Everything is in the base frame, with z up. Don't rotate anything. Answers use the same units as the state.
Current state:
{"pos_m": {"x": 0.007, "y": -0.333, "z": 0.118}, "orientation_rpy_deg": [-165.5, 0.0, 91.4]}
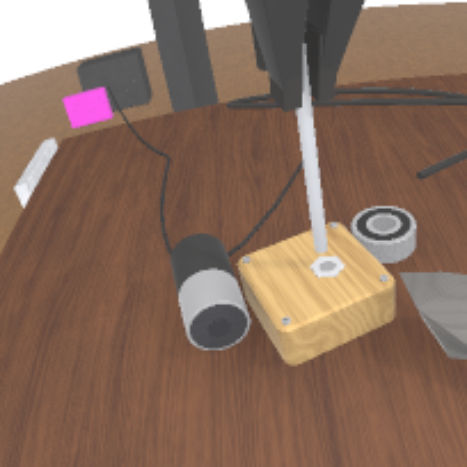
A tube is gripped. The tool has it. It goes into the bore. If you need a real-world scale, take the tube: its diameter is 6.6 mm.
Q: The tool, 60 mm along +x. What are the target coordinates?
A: {"x": 0.067, "y": -0.333, "z": 0.118}
